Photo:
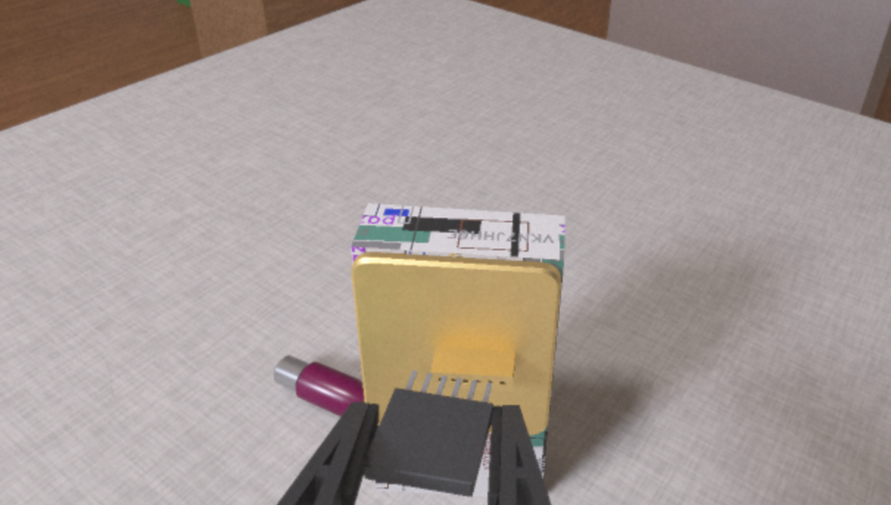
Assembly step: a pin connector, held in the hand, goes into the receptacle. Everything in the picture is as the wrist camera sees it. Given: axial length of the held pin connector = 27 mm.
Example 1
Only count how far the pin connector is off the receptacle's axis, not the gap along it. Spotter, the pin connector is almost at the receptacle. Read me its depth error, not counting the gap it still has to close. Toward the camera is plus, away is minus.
+33.8 mm
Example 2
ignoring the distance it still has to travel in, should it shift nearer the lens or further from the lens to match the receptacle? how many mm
further from the lens, 33.8 mm
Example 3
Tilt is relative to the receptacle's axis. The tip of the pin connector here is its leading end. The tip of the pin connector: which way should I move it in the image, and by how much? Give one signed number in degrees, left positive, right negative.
7.1°
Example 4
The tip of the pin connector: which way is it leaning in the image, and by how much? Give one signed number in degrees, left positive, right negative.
-7.1°
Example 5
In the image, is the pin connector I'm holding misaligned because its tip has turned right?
Yes
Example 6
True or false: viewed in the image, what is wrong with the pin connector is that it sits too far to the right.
False
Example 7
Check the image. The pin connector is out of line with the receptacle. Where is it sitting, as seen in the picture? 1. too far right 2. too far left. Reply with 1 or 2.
2
